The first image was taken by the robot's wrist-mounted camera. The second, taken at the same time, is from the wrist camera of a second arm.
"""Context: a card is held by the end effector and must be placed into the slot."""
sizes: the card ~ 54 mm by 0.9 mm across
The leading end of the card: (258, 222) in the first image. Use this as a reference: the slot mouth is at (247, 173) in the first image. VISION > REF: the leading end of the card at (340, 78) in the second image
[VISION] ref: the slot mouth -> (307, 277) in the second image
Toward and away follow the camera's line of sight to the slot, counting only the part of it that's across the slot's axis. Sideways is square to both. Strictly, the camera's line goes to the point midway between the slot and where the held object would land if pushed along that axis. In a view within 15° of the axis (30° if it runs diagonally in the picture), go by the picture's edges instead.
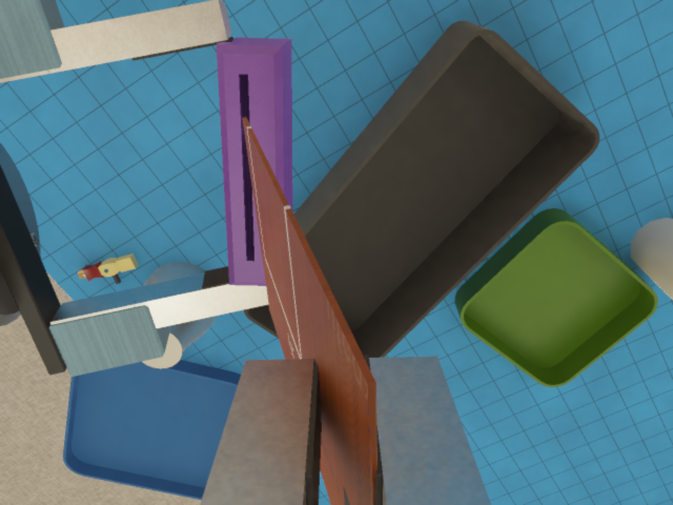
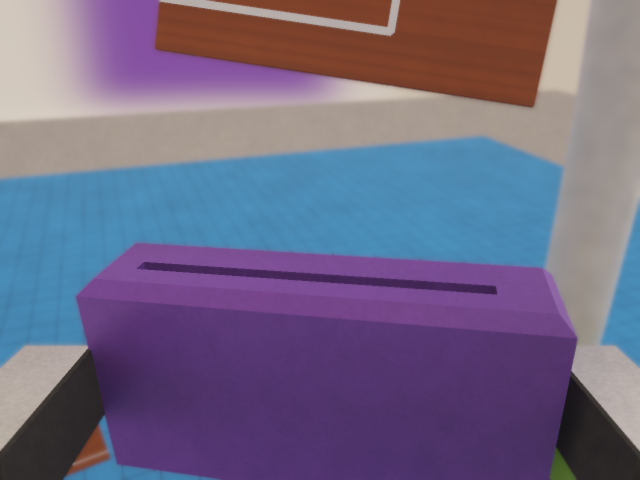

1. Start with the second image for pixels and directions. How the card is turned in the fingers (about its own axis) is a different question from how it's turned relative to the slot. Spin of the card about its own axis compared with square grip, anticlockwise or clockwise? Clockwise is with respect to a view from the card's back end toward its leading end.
anticlockwise

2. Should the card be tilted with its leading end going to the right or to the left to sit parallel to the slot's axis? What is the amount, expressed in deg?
10 degrees right

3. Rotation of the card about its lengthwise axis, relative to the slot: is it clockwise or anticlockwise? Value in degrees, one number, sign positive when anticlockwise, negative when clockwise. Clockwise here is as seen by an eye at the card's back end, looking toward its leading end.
+6

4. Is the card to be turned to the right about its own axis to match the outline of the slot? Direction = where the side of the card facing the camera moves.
no

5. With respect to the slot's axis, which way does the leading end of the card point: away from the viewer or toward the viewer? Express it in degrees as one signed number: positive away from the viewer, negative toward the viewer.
-15

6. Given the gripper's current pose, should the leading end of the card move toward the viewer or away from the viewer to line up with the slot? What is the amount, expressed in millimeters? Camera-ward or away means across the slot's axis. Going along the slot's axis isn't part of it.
5.9 mm toward

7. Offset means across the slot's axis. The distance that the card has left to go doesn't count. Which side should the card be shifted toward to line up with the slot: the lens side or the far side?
the lens side
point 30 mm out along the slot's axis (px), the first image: (229, 207)
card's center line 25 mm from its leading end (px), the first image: (278, 277)
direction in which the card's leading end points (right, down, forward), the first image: [-0.28, -0.50, 0.82]
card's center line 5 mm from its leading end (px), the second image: (346, 41)
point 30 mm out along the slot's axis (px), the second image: (299, 73)
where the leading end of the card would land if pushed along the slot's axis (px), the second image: (342, 259)
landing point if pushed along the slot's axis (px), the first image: (271, 188)

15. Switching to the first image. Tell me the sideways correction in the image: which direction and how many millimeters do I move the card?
Left, 8.0 mm
